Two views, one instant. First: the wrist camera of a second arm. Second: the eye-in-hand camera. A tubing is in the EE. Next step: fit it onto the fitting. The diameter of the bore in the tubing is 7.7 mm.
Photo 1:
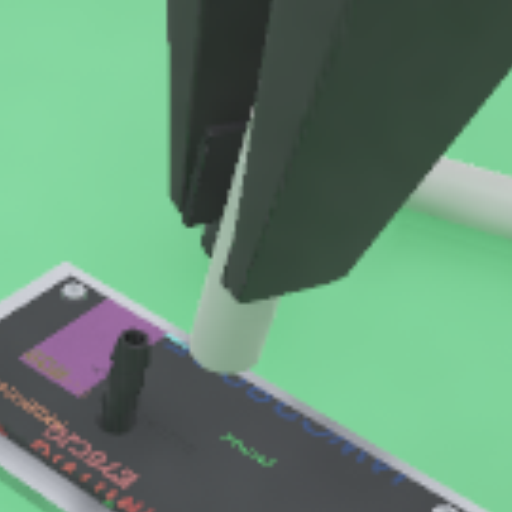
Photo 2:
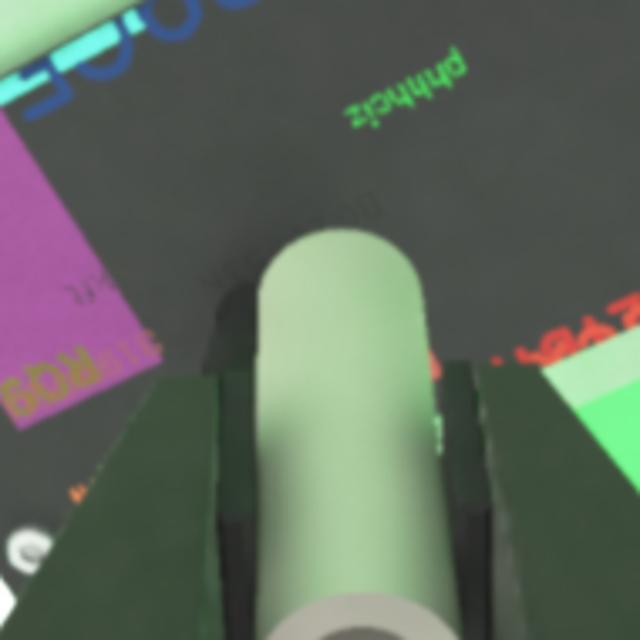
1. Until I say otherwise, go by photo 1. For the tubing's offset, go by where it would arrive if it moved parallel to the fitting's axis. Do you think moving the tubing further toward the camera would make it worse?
Yes
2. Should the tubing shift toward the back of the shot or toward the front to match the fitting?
Toward the back
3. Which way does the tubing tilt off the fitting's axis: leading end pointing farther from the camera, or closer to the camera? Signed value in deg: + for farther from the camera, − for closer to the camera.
+6
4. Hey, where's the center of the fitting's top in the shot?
[134, 338]
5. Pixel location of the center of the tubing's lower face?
[224, 348]
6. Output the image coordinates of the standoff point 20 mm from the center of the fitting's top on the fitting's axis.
[157, 242]
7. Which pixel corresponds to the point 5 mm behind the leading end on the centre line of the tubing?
[230, 327]
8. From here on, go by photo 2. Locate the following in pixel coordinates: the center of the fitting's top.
[231, 425]
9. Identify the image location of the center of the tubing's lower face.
[340, 300]
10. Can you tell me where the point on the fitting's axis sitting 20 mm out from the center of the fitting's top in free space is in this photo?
[202, 552]
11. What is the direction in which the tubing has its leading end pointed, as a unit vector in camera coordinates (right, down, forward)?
[0.01, -0.52, 0.86]
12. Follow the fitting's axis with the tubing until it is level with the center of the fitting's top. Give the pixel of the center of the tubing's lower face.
[342, 286]
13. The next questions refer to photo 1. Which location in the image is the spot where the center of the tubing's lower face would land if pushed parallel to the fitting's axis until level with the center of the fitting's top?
[220, 359]
